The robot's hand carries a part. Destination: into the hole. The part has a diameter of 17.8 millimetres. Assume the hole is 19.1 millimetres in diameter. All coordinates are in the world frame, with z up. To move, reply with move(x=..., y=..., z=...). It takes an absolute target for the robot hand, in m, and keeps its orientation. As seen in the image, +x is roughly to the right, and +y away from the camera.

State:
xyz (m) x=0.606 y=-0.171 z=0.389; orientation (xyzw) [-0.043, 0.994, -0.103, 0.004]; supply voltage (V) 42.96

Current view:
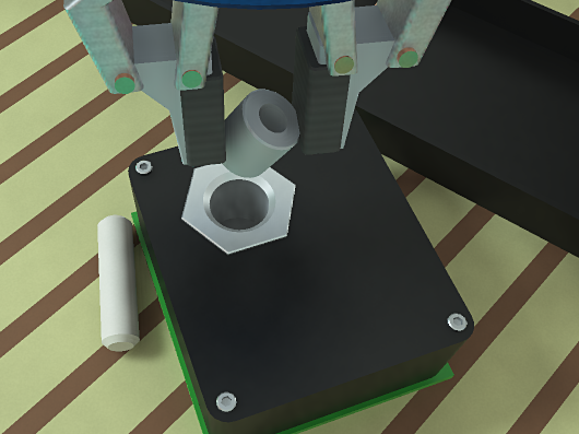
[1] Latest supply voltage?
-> 42.96 V
